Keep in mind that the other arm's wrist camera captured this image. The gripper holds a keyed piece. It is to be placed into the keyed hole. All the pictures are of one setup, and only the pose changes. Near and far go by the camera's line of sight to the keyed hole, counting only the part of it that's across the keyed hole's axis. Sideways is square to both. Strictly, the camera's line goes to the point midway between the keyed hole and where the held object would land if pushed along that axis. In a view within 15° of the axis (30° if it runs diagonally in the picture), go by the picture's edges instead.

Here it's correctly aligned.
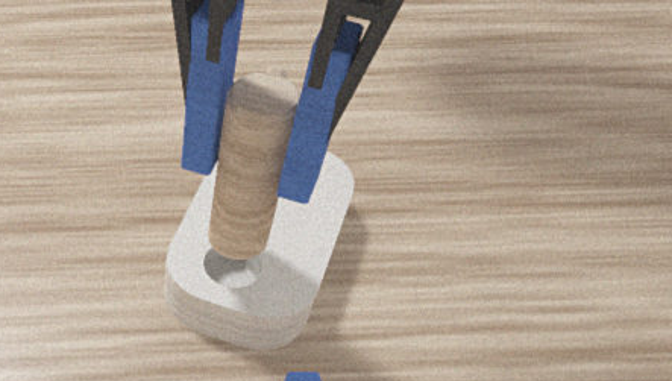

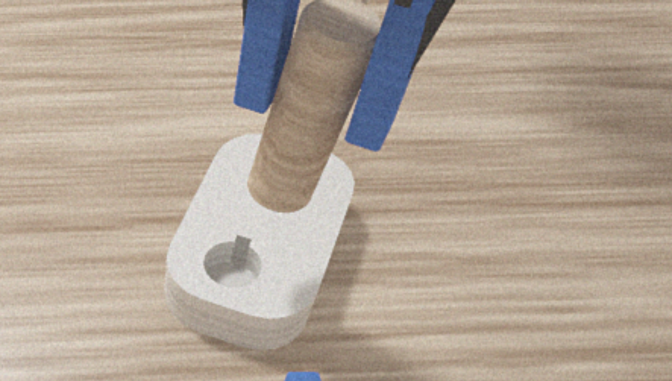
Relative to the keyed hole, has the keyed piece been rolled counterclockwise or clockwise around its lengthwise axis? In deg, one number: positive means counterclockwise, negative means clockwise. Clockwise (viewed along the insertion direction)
-5
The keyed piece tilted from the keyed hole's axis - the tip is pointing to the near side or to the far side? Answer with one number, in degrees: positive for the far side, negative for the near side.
0

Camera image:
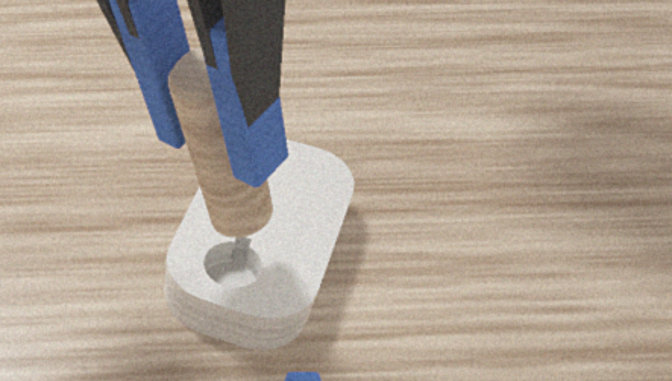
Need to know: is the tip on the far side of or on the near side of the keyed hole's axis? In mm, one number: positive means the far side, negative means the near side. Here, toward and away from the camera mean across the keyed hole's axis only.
0.0
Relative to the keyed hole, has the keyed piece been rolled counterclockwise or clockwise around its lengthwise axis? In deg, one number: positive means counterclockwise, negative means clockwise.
0
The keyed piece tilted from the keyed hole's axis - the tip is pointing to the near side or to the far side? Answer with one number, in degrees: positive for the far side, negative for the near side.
+5

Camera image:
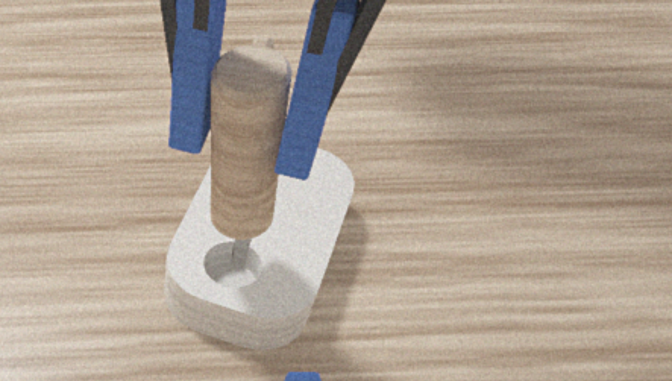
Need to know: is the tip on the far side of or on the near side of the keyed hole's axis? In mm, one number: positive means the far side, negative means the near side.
0.0
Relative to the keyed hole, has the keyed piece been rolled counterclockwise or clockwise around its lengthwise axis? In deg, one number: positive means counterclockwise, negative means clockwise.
+3
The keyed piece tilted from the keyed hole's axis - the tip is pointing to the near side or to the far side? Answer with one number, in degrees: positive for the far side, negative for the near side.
+4

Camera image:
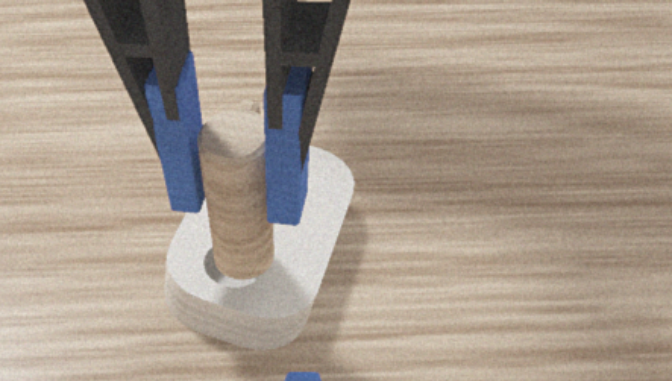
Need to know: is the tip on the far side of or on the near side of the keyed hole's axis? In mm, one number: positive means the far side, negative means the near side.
-1.5
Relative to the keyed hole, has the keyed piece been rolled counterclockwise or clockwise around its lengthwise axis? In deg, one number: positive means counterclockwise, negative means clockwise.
-2
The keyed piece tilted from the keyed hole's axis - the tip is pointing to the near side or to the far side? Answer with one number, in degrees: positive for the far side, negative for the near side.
+6

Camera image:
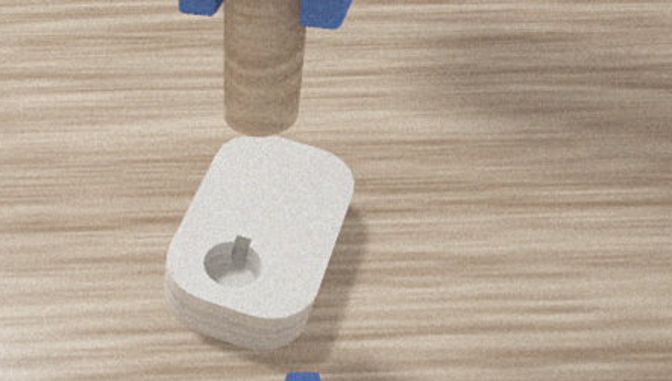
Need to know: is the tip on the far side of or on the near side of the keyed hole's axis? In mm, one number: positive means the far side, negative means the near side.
0.0
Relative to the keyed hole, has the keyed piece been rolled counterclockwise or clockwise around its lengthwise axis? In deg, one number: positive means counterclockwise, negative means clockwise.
0
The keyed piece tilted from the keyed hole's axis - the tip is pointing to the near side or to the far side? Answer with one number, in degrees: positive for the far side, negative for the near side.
-4

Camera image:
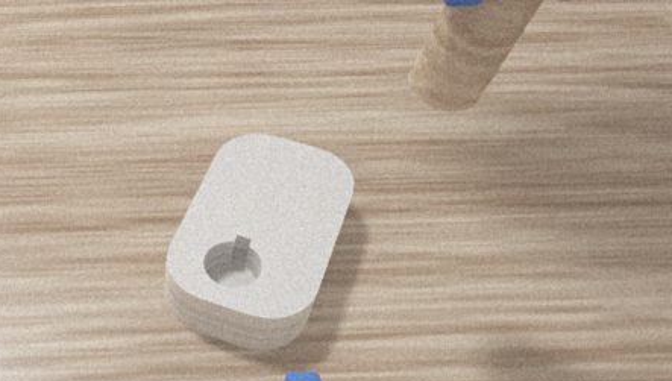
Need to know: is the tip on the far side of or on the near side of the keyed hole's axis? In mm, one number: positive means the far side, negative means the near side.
+17.0
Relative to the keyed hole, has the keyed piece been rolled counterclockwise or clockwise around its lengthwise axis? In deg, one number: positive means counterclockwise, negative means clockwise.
+12

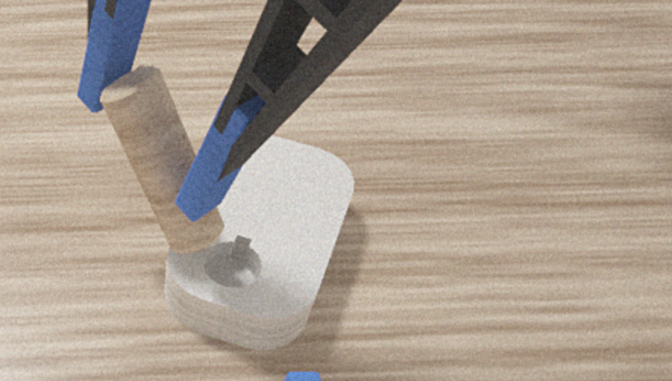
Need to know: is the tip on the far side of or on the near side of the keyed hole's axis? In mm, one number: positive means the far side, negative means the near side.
+2.0
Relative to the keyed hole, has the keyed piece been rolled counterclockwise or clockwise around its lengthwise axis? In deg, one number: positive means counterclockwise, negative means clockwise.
+3
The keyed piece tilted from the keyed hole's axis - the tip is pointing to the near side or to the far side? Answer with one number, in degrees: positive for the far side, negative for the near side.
-17
